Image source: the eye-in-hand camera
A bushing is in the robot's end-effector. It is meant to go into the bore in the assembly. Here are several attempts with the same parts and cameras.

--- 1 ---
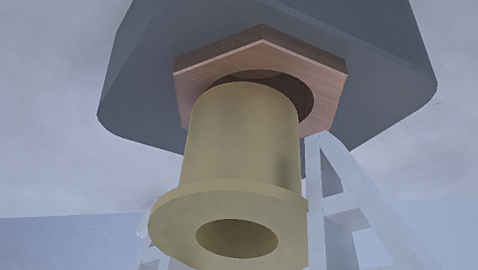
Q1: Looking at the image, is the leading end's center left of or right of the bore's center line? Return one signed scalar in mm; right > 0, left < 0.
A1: -2.9
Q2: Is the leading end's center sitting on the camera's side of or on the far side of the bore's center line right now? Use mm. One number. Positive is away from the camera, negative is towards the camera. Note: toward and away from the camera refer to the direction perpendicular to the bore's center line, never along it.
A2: 1.3
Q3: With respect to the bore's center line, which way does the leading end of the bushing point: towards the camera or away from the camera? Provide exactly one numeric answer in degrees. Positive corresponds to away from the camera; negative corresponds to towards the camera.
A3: 7.8
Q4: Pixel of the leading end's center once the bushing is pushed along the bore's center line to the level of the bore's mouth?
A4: [244, 108]
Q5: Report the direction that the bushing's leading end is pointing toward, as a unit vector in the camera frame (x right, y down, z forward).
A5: [0.10, -0.69, 0.71]
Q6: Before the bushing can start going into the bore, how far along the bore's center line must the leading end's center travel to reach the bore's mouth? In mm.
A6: 3.0 mm

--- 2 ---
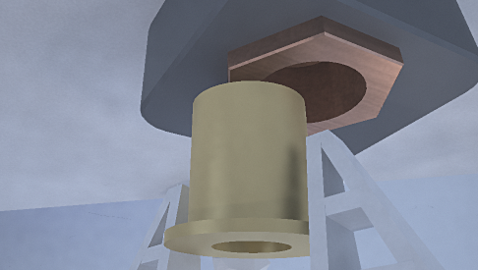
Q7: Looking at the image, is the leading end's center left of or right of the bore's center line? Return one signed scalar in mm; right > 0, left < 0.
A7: -12.9
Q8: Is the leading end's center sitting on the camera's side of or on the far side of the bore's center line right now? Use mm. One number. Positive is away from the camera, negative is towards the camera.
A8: -5.1
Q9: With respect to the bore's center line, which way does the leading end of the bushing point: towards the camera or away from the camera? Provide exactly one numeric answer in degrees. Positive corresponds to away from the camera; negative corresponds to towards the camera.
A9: -6.8
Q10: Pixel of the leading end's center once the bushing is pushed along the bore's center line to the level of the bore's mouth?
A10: [247, 88]
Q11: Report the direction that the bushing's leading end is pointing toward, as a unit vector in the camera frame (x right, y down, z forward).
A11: [0.02, -0.88, 0.48]
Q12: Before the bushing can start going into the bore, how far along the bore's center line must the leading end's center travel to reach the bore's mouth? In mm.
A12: 4.7 mm

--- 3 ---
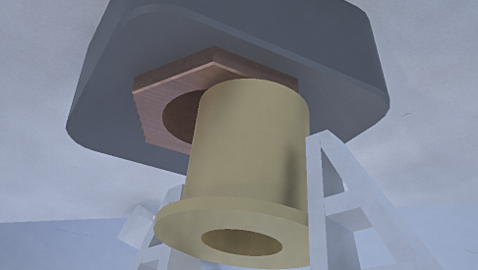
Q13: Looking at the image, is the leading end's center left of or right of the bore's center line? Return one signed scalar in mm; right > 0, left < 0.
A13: 8.1
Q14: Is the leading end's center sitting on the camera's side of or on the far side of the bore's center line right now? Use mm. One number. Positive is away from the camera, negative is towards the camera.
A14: -6.8
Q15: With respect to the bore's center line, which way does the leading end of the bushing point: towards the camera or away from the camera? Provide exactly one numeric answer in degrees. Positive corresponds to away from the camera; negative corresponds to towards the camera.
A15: -1.5
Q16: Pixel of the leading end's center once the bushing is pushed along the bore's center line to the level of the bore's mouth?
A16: [253, 104]
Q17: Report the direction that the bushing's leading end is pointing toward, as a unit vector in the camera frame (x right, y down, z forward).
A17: [0.13, -0.80, 0.59]
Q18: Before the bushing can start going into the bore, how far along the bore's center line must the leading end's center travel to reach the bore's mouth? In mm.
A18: 1.8 mm

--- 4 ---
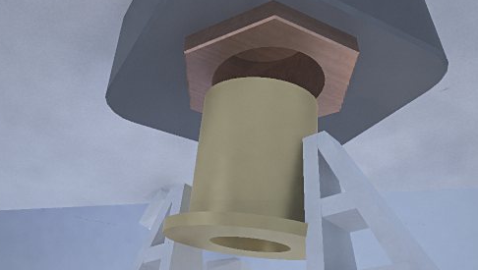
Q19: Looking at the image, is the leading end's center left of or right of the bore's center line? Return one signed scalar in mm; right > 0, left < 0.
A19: -1.7
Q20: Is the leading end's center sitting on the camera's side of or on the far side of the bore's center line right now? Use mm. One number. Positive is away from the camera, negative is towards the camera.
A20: -2.0
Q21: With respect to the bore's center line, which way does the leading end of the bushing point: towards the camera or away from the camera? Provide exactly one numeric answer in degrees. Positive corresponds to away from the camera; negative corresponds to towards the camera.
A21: -9.2
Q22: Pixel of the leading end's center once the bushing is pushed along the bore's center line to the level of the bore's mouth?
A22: [259, 79]
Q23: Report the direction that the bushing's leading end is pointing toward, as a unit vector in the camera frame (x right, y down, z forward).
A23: [0.12, -0.87, 0.47]
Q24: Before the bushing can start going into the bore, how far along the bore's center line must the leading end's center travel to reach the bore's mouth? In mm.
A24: 6.7 mm

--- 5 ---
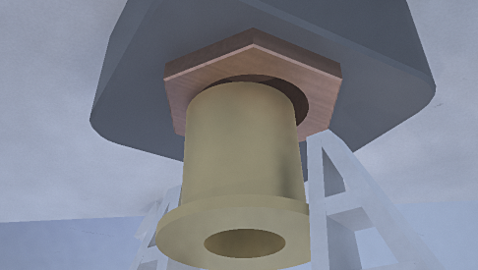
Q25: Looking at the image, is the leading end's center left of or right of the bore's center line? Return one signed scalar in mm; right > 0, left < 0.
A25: -2.3
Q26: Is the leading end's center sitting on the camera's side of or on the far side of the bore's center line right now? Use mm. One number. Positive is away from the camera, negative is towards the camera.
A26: 0.9
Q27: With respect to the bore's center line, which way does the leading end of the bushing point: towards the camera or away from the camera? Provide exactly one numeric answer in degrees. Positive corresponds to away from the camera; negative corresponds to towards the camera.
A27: 1.5
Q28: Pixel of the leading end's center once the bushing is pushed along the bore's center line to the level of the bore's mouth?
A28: [240, 112]
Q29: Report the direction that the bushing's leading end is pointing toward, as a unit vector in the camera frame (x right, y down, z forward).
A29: [0.01, -0.77, 0.64]
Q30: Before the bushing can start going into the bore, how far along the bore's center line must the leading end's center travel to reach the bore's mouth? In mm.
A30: 0.9 mm
